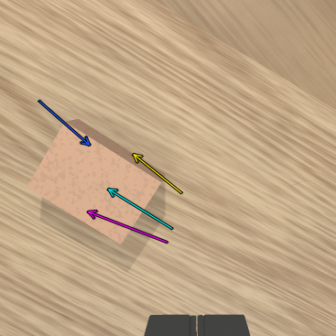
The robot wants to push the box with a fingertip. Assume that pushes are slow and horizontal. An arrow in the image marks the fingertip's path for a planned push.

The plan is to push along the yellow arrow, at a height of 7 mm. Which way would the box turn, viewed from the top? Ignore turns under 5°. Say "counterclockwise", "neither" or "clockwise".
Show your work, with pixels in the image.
The push goes from (181, 192) to (133, 154).
In the image, it goes mostly left.
The center of mass is at (99, 180).
The push's line passes above the center of mass.
Pushing left, above the center of mass, turns it counterclockwise.
Answer: counterclockwise
